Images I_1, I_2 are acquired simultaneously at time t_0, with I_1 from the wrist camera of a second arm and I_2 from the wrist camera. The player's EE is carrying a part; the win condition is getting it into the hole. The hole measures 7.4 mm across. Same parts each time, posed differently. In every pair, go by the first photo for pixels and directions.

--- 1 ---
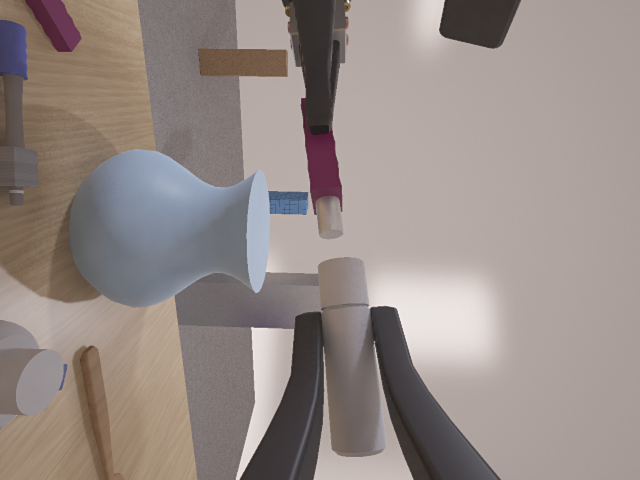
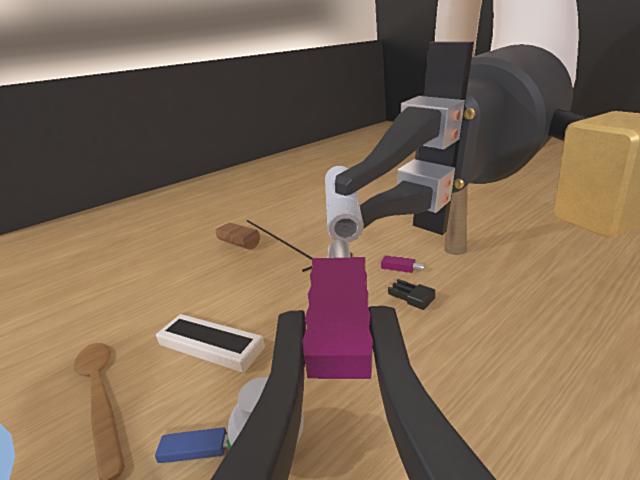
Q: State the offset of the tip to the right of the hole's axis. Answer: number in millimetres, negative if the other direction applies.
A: -2

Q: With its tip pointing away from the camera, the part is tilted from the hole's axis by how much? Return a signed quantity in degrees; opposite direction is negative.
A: -3.4

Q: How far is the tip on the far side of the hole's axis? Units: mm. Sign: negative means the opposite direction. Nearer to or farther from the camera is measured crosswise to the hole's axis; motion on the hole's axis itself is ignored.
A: 3

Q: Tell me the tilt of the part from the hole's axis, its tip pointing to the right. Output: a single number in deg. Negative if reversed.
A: 1.9

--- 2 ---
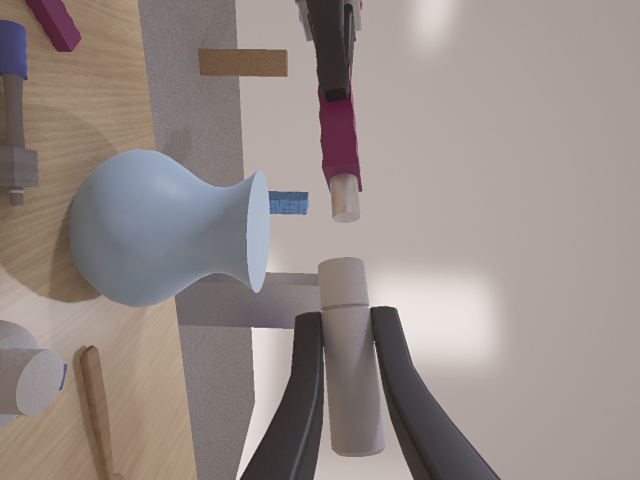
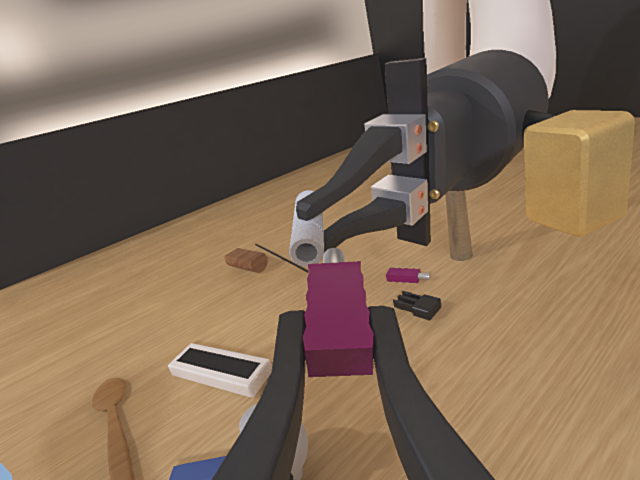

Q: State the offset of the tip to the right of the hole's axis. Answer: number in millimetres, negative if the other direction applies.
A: 3

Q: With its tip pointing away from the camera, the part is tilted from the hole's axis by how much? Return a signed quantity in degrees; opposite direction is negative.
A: -0.5

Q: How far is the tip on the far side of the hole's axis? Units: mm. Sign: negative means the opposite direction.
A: -9

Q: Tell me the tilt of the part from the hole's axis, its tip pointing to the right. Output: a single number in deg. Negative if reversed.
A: -1.6

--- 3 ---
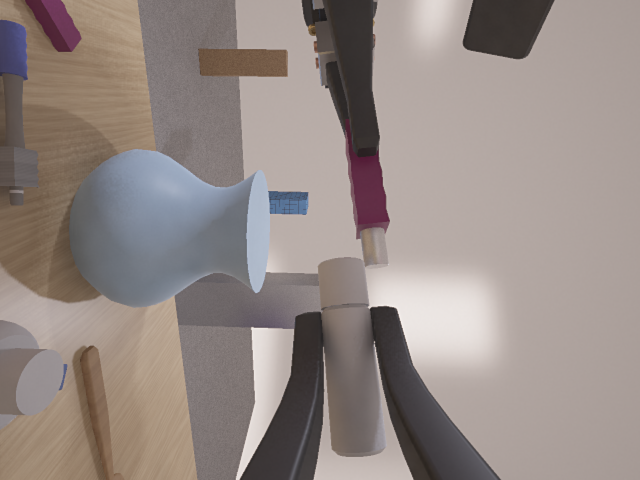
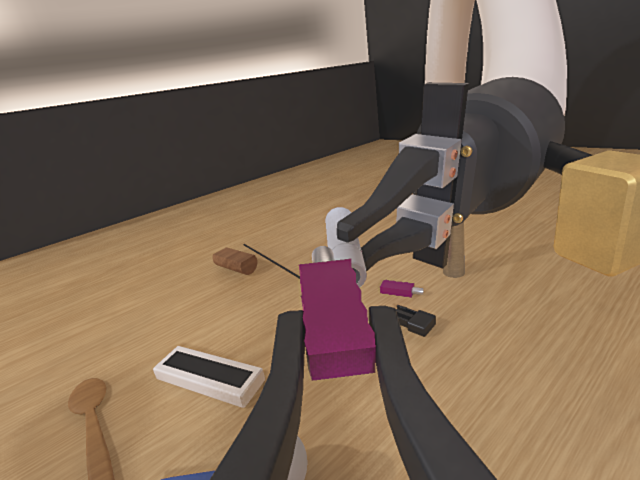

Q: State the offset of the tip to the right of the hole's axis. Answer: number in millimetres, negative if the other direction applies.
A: 9

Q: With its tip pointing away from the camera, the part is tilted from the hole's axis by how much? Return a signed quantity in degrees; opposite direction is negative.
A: 3.9

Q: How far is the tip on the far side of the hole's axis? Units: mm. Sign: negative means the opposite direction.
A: 8

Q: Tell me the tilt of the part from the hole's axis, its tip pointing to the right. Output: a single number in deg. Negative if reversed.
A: 0.3

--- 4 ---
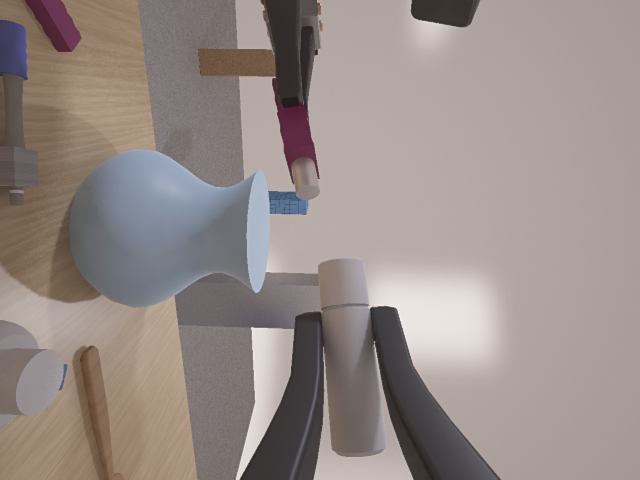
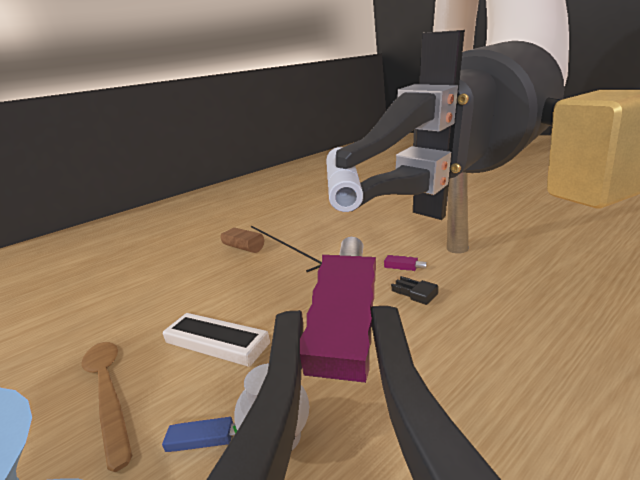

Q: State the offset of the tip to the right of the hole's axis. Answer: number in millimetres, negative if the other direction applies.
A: -7

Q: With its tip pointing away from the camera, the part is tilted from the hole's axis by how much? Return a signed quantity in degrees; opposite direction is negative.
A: -10.8

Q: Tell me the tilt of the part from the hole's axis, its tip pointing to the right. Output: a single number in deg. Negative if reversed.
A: 6.5

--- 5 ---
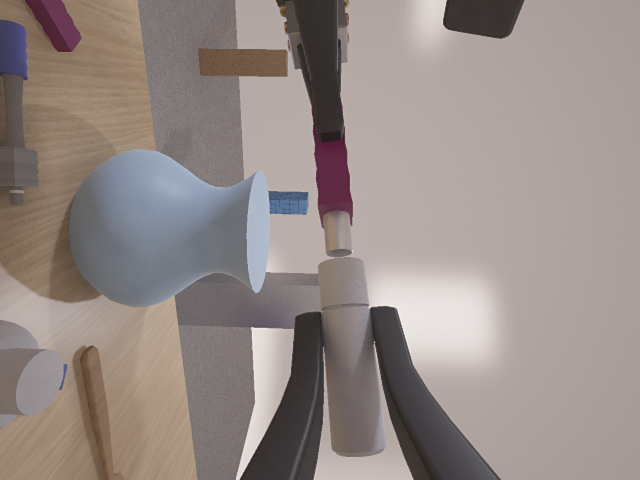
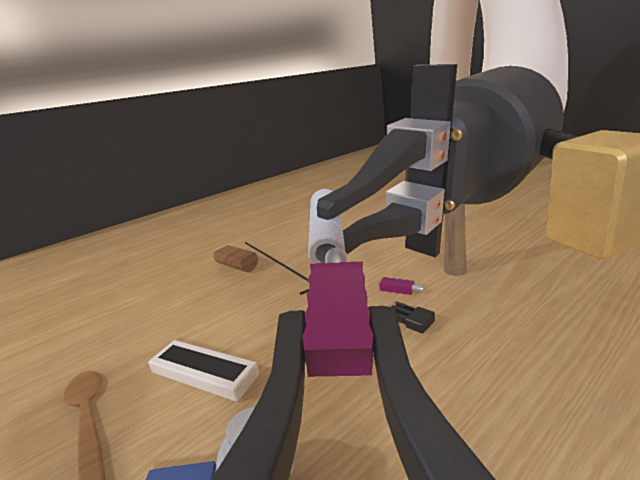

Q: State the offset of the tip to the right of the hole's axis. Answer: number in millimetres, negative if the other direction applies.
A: 0

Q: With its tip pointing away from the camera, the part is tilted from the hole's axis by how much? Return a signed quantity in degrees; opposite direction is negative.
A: -1.8

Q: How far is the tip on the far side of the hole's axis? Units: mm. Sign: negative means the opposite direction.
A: -3

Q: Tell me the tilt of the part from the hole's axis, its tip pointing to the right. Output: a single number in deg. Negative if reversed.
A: -0.8

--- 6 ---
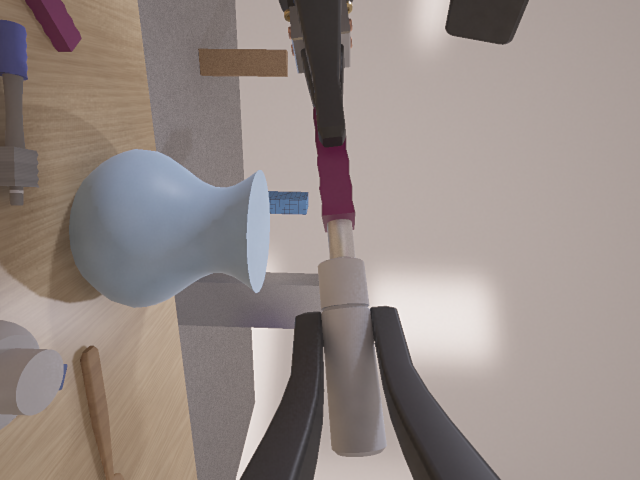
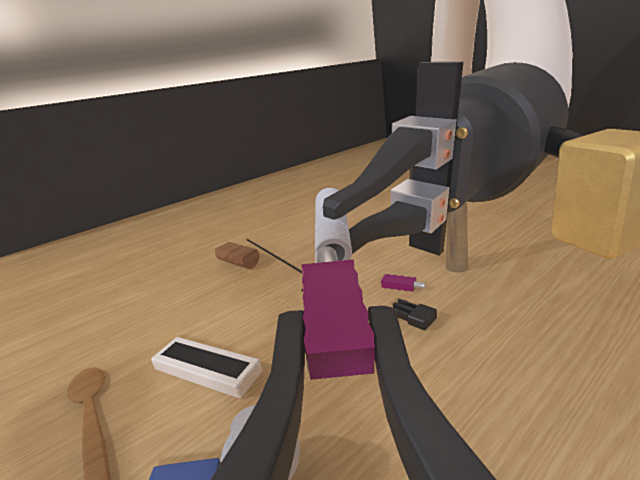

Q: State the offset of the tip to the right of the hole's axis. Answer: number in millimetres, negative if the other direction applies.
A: 1

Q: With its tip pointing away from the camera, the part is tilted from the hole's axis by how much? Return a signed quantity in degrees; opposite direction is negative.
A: 3.4

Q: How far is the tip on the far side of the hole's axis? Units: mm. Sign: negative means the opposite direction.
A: 2

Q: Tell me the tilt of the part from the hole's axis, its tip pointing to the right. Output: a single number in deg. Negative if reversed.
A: 0.0
